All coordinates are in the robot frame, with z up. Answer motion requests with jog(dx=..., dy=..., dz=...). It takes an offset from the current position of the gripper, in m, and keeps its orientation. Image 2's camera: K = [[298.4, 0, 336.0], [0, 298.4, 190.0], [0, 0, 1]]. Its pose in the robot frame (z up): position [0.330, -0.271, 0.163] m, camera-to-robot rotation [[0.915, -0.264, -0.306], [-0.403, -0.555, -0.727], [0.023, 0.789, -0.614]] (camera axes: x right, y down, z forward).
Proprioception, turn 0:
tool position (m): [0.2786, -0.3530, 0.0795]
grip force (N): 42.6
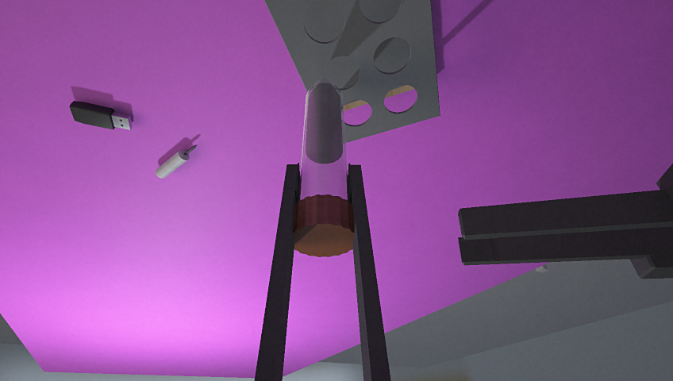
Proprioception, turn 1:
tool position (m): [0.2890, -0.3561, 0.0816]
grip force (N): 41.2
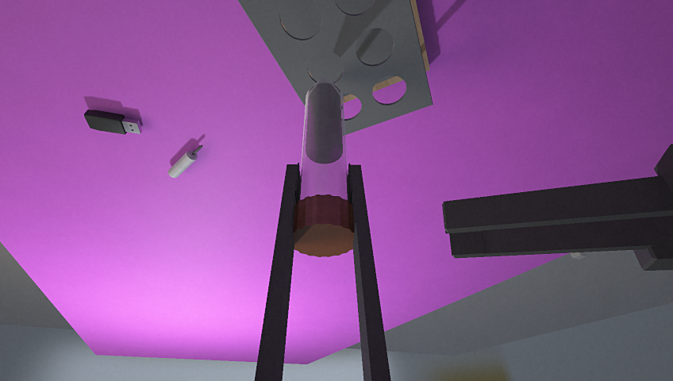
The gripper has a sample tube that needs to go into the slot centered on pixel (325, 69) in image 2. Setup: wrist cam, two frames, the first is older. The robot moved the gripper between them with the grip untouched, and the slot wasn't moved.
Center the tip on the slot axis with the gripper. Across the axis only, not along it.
jog(dx=0.0021, dy=0.0030, dz=0.0000)
